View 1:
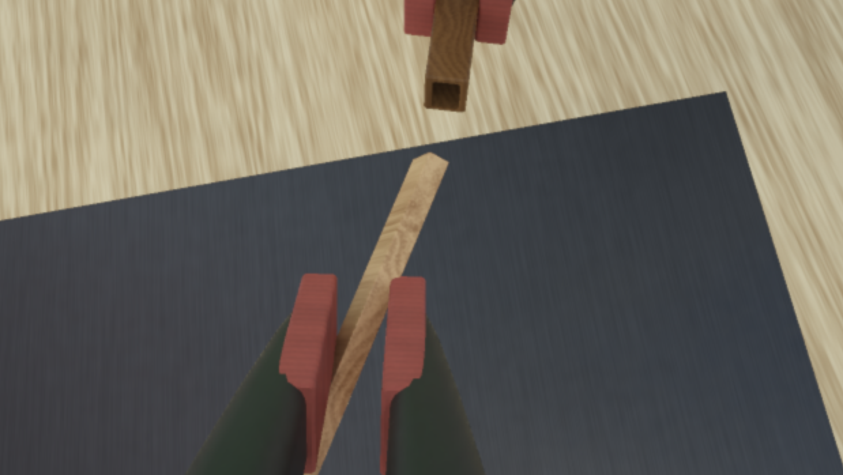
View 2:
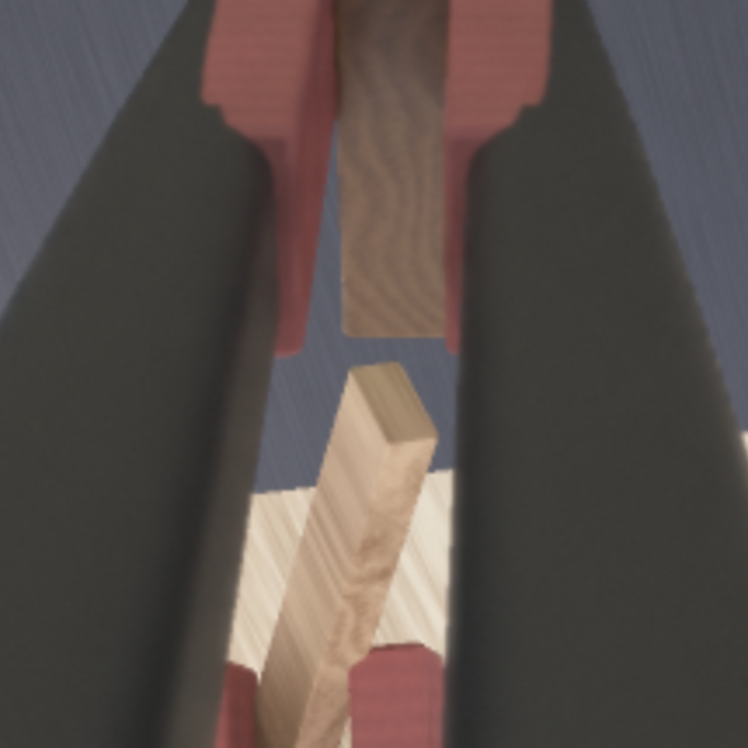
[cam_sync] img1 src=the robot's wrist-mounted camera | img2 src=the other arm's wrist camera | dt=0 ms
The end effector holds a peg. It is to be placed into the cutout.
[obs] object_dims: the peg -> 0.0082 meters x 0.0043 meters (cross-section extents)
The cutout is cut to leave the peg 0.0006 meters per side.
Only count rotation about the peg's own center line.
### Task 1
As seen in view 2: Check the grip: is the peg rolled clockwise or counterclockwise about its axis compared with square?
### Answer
Counterclockwise
